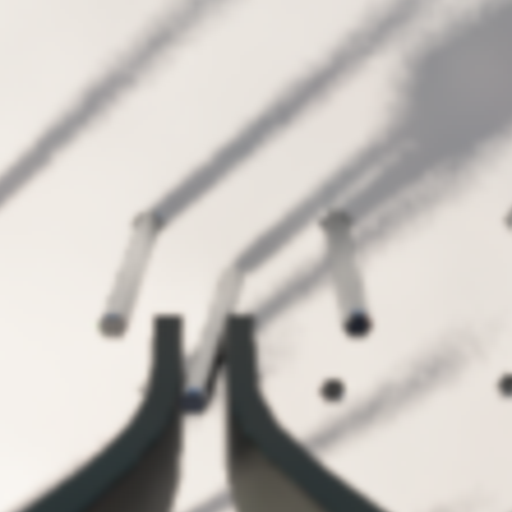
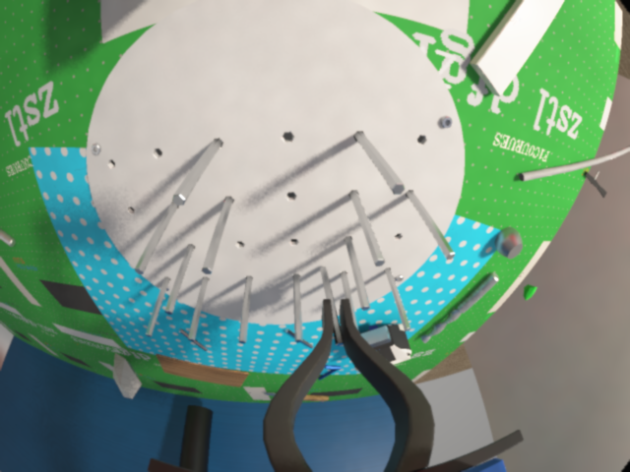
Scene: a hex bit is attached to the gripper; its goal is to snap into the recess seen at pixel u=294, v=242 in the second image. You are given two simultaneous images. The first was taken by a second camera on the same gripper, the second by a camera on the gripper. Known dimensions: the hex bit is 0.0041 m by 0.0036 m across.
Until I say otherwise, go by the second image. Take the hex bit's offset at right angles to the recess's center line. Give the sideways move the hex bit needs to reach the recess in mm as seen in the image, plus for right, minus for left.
-15.0 mm
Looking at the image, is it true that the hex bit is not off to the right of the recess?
No
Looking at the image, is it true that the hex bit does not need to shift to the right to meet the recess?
Yes
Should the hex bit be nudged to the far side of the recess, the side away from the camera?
No
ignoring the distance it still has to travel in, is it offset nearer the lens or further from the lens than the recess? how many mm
further from the lens, 21.5 mm
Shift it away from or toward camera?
Toward
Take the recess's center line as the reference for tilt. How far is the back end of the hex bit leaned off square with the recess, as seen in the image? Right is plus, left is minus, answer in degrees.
3.6°
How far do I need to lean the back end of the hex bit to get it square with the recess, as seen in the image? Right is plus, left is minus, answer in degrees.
-3.6°
